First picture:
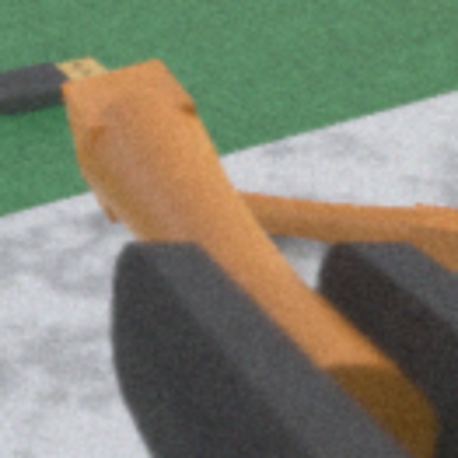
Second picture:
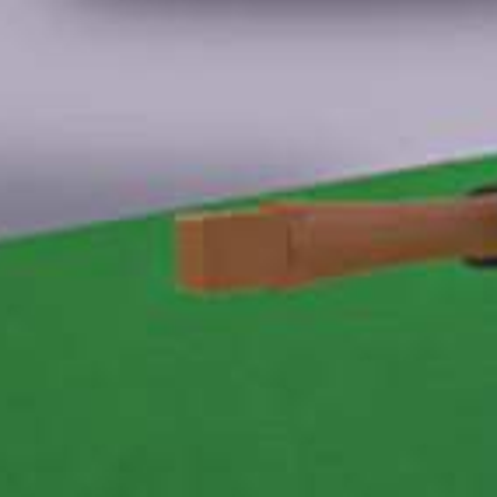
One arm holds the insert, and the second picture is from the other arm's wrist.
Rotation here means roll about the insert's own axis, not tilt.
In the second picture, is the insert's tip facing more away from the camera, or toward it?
Toward
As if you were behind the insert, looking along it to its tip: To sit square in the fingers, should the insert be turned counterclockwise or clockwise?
Clockwise
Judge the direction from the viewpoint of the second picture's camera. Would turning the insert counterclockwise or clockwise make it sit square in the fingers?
Counterclockwise
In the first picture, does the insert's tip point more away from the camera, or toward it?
Away
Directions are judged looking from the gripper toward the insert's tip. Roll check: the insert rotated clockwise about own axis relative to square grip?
No
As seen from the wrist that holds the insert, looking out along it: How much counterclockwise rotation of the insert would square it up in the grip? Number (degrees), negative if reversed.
-16
